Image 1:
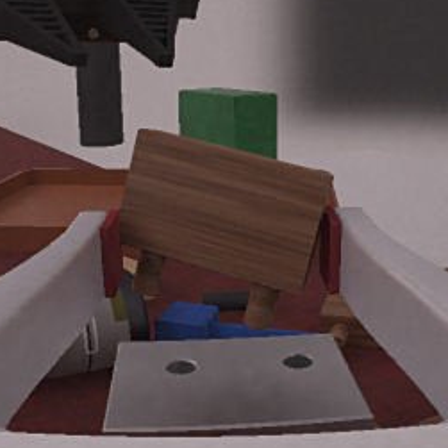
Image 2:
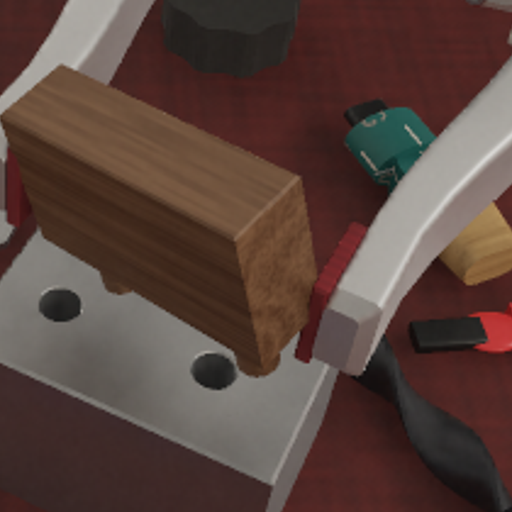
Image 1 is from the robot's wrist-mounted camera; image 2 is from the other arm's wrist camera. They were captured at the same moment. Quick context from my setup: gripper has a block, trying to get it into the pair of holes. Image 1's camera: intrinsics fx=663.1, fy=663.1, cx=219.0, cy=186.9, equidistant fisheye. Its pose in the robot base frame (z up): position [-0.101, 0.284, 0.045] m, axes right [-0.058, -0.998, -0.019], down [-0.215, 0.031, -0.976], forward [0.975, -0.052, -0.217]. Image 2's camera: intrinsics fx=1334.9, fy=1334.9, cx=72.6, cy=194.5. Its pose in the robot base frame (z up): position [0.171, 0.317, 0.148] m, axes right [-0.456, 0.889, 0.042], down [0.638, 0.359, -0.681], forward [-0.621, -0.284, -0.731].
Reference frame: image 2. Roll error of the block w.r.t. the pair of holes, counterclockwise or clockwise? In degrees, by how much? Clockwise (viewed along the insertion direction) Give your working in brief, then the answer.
Across its bottom, its midline runs from (175, 333) to (201, 306)
Matched to the pair of holes, that would run from (180, 335) to (196, 304)
So it's rolled about 18° clockwise
Answer: 18° clockwise

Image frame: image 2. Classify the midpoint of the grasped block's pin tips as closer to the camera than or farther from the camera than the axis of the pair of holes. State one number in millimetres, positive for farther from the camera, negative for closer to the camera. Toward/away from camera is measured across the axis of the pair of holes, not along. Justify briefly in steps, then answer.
Image 2: bottom at (188, 319), pair of holes at (135, 336)
Image 1: bottom at (199, 309), pair of holes at (239, 364)
Let g be the gap along the axis, d the offset away from image 2's camera, and s the offset to the right in image 2
s ≈ 8.0 mm
In image 2 it looks 3.6 mm out along the axis: 0.61 g + 0.8 d - 0.02 s = 3.6
In image 1 it looks 13.2 mm out along the axis: 0.88 g - 0.43 d - 0.18 s = 13.2
Solving: g = 13.8 mm, d = -5.8 mm
Answer: -5.8

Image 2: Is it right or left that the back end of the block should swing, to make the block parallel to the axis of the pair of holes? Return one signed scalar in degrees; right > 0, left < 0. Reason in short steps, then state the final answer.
Bottom at (188, 319)
30 mm back along its center line: (151, 187)
If it were straight, that would be at (211, 188)
The difference has a component of 58.7 px left
At about 7.14 px/mm, that's 58.7 / 7.14 = 8.2 mm
Its back end leans asin(8.2 / 30) = 16° that way, so its bottom points right
Answer: +16

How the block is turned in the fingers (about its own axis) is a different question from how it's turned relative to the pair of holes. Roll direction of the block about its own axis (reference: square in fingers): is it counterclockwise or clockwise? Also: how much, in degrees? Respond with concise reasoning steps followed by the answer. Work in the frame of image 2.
Across its bottom, its midline runs from (175, 333) to (201, 306)
Square in the fingers, that would run from (179, 335) to (197, 305)
So it's rolled about 14° clockwise
Answer: 14° clockwise

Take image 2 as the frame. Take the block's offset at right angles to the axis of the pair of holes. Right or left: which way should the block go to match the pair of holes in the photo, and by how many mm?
Left, 8.0 mm

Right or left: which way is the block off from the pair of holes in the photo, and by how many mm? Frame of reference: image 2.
Right, 8.0 mm

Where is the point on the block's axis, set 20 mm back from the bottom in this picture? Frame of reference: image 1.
(218, 229)

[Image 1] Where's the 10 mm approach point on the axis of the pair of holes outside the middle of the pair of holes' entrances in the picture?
(239, 327)

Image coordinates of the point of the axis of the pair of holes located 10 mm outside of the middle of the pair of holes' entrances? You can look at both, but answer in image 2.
(140, 298)

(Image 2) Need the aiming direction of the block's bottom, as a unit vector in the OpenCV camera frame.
[0.23, 0.69, 0.69]

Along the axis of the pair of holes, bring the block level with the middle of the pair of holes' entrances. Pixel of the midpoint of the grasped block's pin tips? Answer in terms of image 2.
(179, 371)

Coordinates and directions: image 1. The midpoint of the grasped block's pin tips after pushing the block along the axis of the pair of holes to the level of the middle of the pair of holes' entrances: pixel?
(201, 360)

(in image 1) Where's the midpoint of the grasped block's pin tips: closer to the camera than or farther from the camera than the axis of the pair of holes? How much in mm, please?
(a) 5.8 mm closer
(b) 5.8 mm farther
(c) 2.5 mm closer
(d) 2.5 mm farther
d

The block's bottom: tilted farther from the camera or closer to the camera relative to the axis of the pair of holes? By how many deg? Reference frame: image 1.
6° closer

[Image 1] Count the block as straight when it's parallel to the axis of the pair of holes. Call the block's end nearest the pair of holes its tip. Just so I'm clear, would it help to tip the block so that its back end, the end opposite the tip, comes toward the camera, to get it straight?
Yes
